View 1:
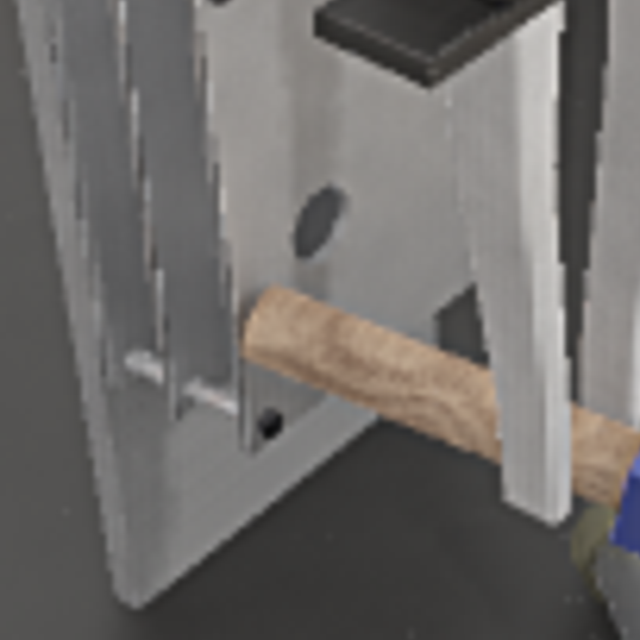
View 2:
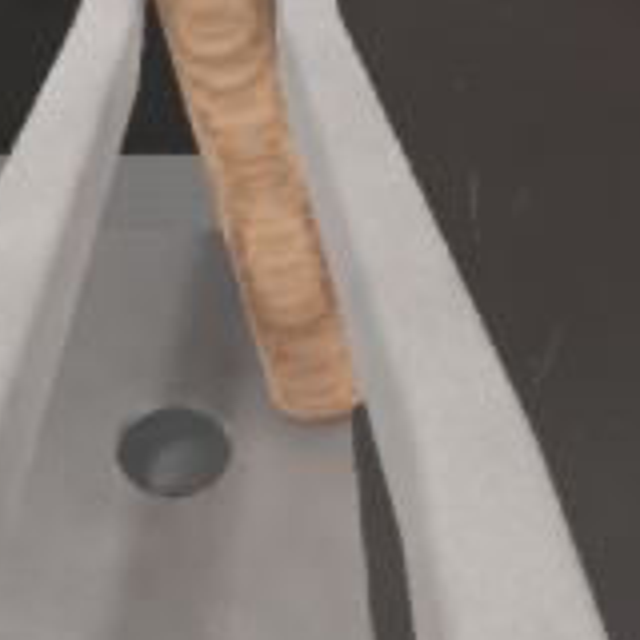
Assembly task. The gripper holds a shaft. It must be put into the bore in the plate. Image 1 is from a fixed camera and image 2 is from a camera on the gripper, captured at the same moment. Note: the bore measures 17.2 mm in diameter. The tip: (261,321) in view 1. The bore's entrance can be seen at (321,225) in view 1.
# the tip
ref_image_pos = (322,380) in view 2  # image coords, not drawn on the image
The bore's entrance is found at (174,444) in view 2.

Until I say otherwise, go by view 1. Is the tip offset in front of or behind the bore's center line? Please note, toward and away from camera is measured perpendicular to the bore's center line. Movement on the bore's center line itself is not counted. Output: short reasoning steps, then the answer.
View 1: tip at (261,321), bore at (321,225)
View 2: tip at (322,380), bore at (174,444)
Let g be the gap along the axis, d the offset away from view 1's camera, and s the offset downward in view 1
s ≈ 22.4 mm
In view 1 it looks -3.0 mm out along the axis: 0.83 g + 0.56 d - 0.01 s = -3.0
In view 2 it looks 22.6 mm across the axis (right is positive): -0.66 d + 0.75 s = 22.6
Solving: g = 2.6 mm, d = -8.8 mm
Final answer: in front
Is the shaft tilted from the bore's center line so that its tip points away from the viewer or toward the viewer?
toward
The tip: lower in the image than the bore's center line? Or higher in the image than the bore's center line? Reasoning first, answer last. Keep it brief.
Tip at (261,321), bore at (321,225)
Gap along the axis ≈ 2.7 mm
Pushed straight in, it lands at (250,316)
Its miss has a component of 112.2 px toward the bottom of the picture
Scale that way ≈ 5.02 px/mm
Offset = 112.2 / 5.02 = 22.4 mm
Final answer: lower
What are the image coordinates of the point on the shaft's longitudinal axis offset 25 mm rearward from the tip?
(376,368)
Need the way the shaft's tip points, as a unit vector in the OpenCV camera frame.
[-0.93, -0.37, 0.07]
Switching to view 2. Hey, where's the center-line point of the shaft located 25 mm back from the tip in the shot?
(282,239)
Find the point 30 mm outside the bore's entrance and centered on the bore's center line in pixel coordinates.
(171,296)
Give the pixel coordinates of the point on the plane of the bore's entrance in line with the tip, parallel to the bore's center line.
(322,393)
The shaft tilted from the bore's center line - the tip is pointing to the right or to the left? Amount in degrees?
right, 15 deg
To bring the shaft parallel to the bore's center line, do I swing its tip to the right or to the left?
left
